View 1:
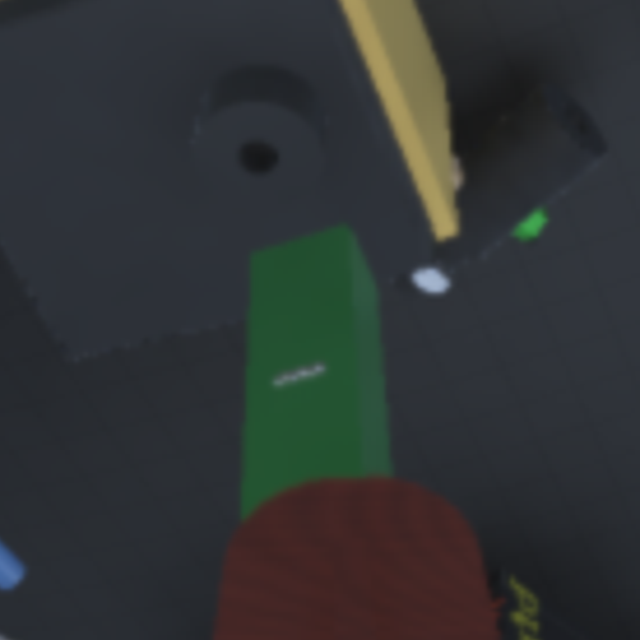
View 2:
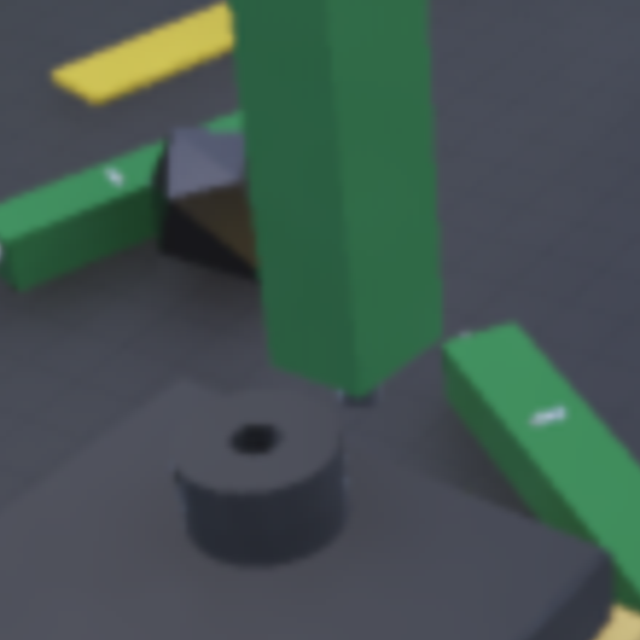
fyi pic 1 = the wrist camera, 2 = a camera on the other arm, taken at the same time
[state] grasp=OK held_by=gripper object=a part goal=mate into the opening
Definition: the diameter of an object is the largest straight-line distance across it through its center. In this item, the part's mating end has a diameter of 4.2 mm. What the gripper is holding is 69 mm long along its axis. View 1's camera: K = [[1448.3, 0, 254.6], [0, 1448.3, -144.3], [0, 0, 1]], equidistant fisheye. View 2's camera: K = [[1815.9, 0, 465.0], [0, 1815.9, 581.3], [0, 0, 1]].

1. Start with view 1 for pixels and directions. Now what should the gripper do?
Tilt the part's tail end 2° left and 2° to the far side, pivoting on its leading end. Shift the part 7 mm left and 8 mm to the near side. Then guide it straight in.
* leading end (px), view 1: (313, 247)
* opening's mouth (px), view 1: (257, 157)
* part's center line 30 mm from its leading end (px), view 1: (317, 419)
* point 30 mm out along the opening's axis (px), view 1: (238, 323)
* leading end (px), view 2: (361, 396)
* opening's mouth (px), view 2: (256, 439)
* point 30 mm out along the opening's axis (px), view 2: (207, 136)
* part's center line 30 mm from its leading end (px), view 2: (333, 62)
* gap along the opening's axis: 6 mm
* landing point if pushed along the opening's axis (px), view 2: (368, 454)
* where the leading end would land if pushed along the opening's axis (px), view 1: (315, 215)
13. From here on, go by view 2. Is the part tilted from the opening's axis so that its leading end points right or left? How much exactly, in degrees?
left, 1°
